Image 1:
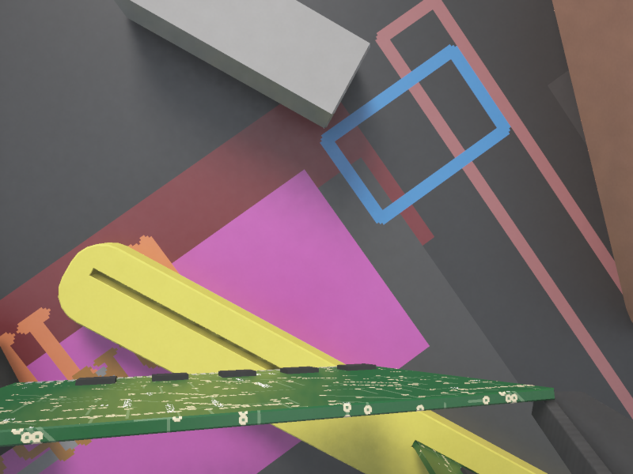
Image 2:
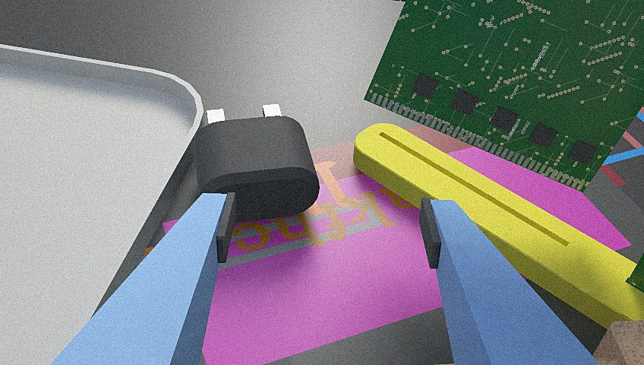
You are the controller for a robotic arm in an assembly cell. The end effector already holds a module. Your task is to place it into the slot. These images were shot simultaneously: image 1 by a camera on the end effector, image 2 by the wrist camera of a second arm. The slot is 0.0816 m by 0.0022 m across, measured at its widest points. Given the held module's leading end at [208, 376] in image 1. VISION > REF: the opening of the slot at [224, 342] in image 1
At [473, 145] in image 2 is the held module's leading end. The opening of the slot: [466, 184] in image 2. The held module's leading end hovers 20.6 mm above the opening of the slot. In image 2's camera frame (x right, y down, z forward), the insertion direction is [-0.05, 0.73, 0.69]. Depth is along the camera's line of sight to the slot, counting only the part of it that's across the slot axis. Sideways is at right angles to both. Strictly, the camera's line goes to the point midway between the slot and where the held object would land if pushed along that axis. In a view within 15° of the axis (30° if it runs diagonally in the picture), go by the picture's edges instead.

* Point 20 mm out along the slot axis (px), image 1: [216, 363]
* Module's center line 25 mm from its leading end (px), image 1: [224, 385]
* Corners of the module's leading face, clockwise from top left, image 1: [25, 382], [358, 365], [358, 371], [24, 389]
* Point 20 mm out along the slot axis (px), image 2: [478, 142]
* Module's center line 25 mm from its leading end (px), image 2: [508, 81]
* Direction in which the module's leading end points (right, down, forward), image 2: [-0.33, 0.78, 0.53]
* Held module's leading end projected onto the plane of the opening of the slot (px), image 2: [461, 188]
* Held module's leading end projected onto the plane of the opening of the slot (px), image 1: [218, 353]
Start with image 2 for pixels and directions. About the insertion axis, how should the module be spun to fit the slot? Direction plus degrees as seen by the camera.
CW 29°
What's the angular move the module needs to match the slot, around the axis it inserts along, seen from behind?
29 degrees clockwise
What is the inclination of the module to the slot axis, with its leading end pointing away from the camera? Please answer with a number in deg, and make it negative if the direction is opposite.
-14
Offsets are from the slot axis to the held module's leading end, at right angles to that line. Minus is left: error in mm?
-1.4 mm
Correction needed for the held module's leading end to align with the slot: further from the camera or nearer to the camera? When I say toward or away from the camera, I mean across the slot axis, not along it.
Further
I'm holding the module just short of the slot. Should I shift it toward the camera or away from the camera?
I should shift it away from the camera.
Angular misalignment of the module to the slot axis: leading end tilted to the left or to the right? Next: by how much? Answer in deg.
Left, 13 degrees
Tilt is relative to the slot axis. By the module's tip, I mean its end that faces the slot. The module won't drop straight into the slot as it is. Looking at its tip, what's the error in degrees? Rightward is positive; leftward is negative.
-13°
